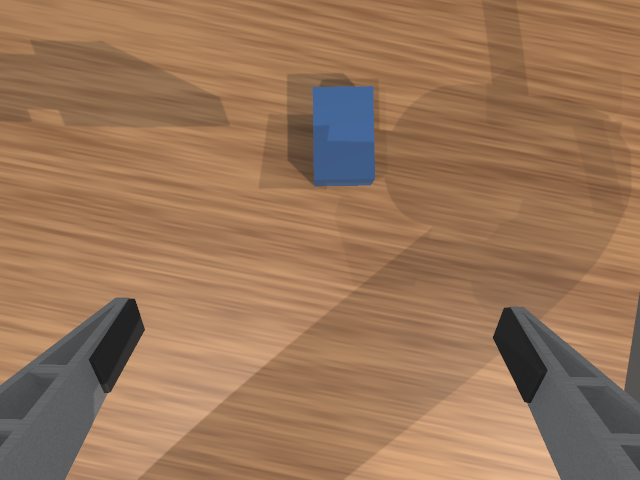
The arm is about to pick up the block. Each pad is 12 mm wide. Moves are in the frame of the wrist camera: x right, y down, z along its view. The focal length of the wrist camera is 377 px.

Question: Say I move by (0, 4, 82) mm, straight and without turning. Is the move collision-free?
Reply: Yes

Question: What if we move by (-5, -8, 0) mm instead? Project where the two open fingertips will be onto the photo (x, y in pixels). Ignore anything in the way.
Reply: (124, 284) and (481, 292)

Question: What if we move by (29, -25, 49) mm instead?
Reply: (266, 230) and (511, 235)

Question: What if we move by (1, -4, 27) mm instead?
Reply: (179, 287) and (464, 293)

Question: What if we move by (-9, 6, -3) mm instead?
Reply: (102, 337) and (468, 345)
